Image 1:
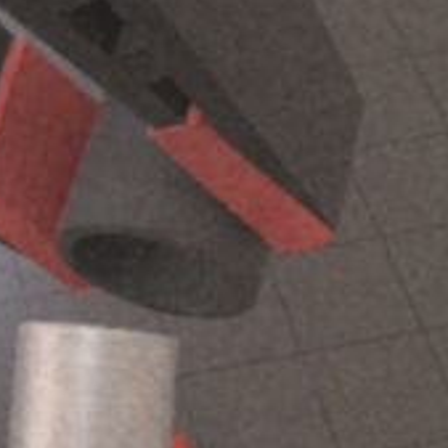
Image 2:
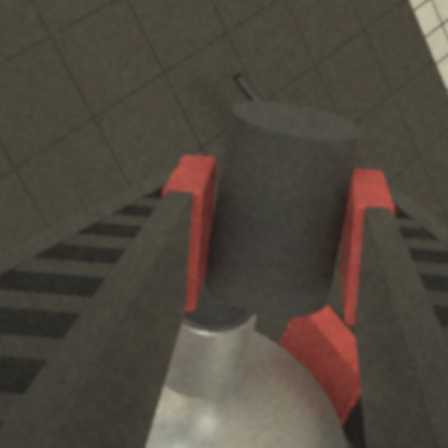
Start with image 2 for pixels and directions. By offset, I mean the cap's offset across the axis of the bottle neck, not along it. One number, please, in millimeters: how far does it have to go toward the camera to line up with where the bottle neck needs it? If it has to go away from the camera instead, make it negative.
-1 mm
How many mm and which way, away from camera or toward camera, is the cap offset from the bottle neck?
1 mm toward the camera.
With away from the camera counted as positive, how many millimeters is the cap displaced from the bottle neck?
-1 mm
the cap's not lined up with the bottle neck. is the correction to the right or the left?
to the left
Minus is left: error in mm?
8 mm
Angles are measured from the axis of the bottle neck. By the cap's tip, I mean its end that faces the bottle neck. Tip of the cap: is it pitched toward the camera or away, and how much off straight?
Toward, 19°
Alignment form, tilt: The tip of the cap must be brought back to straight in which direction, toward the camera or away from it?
The tip must be brought back 19° away from the camera.
